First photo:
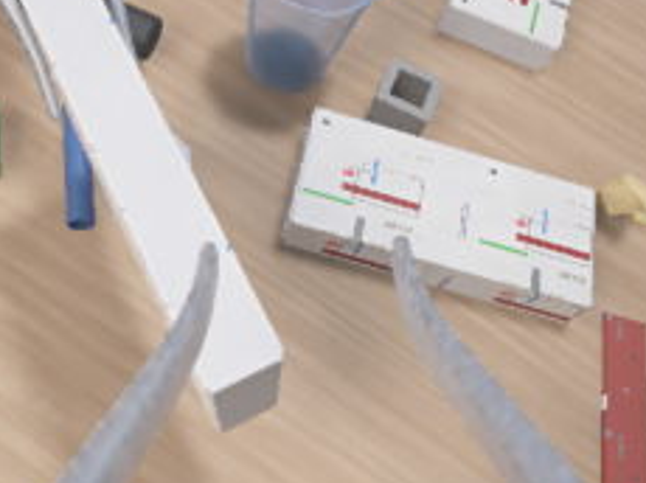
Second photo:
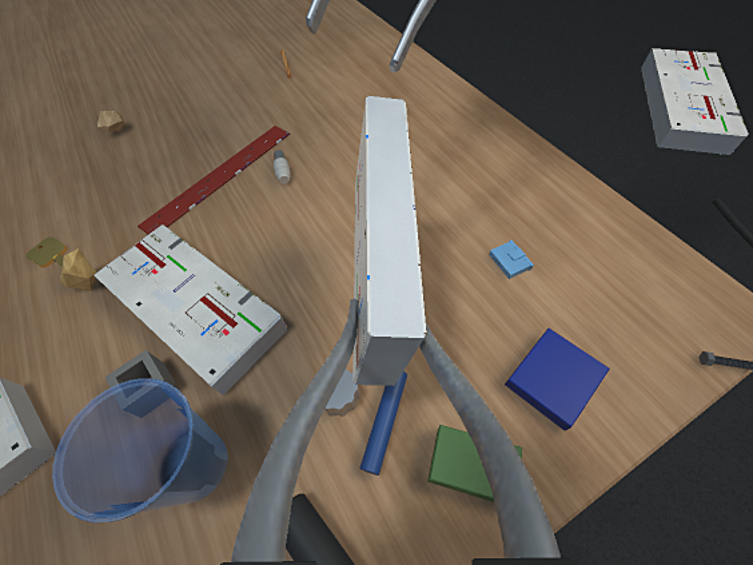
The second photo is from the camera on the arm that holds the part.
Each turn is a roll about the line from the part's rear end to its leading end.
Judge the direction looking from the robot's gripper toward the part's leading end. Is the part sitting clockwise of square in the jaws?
Yes

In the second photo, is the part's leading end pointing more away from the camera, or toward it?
Away
